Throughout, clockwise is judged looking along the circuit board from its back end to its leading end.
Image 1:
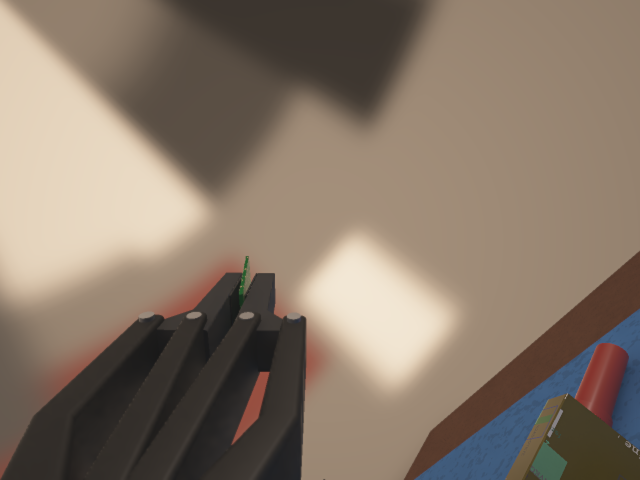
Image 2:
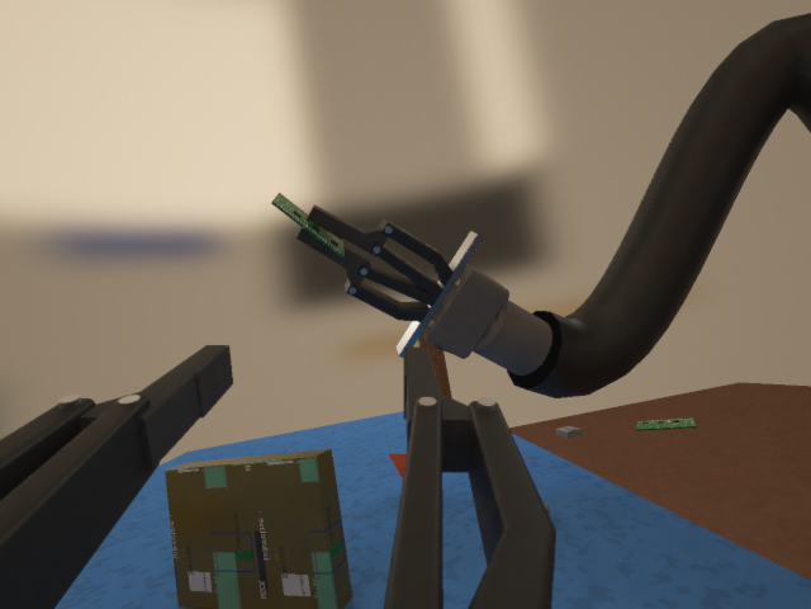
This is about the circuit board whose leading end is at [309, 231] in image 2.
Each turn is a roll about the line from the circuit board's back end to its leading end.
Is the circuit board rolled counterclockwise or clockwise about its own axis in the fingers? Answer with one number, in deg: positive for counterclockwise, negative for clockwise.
9
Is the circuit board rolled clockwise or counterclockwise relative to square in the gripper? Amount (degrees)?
counterclockwise, 9°
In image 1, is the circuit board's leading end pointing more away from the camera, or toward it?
away
